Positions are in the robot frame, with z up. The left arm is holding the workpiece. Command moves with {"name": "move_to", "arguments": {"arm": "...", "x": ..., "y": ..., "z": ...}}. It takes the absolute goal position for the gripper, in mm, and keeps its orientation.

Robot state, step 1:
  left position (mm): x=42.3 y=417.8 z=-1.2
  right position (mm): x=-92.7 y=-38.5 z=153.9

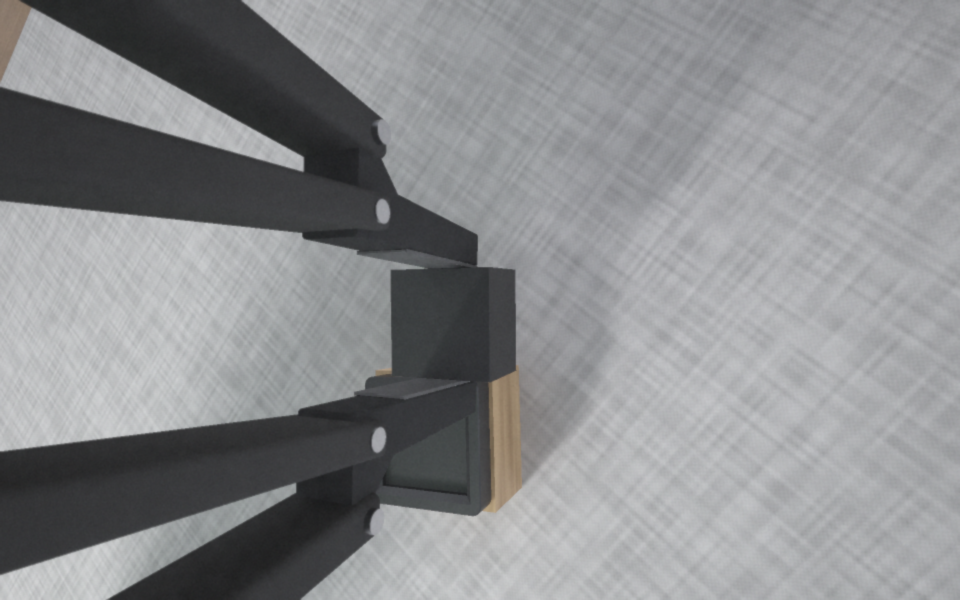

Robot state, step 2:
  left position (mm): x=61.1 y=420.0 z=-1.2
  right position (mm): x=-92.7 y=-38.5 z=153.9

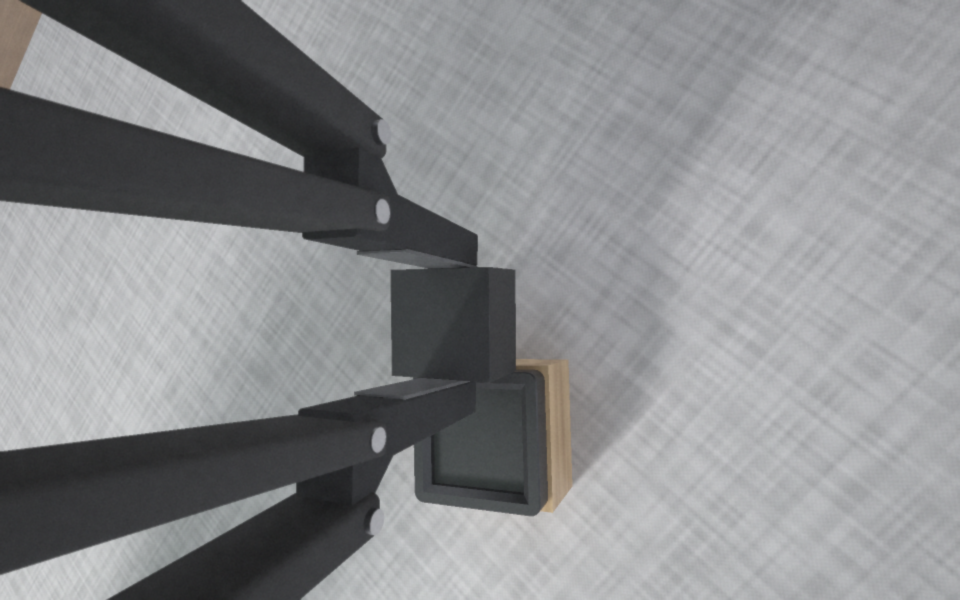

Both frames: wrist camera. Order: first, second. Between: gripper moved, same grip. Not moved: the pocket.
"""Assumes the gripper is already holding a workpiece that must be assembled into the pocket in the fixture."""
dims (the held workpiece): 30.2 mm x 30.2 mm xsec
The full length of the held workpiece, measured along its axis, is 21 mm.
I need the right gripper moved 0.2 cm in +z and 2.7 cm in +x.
{"name": "move_to", "arguments": {"arm": "right", "x": -65.7, "y": -38.5, "z": 155.9}}

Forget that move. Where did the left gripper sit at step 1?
x=42.3 y=417.8 z=-1.2

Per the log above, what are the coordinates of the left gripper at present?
x=61.1 y=420.0 z=-1.2
